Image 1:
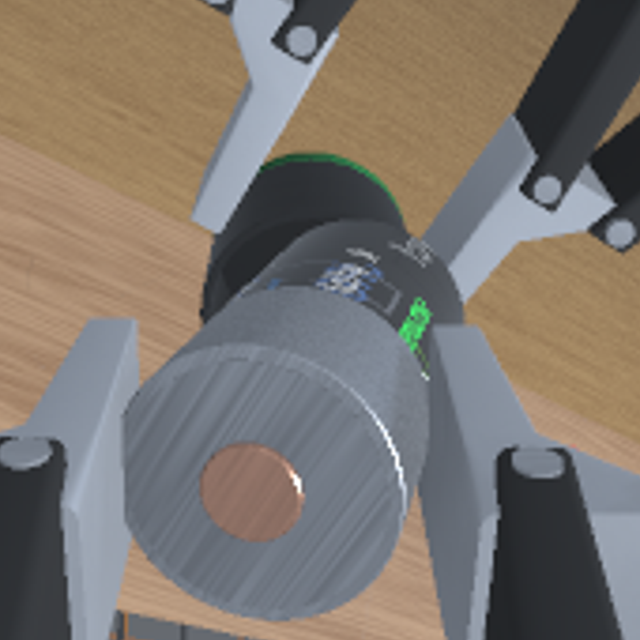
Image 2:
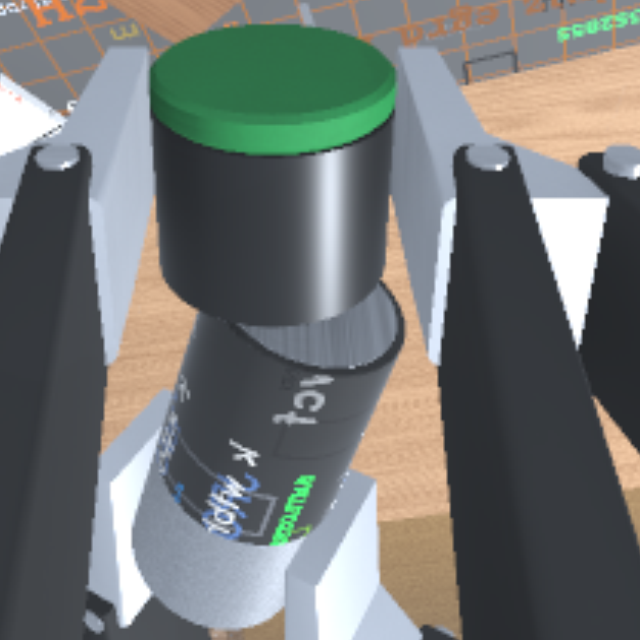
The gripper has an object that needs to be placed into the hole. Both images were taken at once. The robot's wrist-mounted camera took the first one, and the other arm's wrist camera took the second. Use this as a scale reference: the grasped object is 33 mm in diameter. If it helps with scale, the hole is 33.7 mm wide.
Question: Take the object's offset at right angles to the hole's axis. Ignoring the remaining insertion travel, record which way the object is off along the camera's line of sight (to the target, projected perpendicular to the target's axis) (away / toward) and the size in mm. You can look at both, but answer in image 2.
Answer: Toward, 5 mm
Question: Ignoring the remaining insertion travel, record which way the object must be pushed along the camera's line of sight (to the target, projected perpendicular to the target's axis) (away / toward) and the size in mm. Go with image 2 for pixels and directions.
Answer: Away, 5 mm
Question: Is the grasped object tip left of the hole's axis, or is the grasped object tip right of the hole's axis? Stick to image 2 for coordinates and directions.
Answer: Right
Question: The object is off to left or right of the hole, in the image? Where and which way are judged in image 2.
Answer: Right
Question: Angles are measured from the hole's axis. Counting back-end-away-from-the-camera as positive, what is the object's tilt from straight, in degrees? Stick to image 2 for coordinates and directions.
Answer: 2 degrees
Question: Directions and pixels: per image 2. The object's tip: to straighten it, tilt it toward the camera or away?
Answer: Away, by 2°.
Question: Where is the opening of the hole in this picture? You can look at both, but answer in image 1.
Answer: [312, 317]
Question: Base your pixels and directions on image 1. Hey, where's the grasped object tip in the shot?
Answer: [361, 320]
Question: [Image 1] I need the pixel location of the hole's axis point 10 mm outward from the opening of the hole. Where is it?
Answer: [313, 343]
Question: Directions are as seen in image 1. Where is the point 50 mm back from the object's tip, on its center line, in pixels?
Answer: [279, 448]
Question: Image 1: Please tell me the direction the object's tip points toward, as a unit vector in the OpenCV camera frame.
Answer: [0.24, -0.32, 0.92]
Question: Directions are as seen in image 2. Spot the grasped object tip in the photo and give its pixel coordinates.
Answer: [308, 297]
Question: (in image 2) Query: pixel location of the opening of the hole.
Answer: [272, 255]
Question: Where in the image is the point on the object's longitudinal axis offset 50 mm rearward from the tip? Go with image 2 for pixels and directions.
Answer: [231, 504]
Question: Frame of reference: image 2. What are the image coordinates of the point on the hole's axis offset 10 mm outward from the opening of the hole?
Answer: [272, 304]
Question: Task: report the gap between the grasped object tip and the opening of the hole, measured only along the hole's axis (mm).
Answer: 5 mm
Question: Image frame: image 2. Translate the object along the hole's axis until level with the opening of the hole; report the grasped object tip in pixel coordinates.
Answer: [309, 274]
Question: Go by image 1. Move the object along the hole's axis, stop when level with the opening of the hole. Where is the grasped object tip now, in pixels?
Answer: [359, 308]
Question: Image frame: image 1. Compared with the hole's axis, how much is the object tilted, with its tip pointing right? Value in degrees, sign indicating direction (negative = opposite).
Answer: 14
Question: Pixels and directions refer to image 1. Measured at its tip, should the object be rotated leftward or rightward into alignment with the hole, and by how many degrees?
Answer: Leftward, 14°
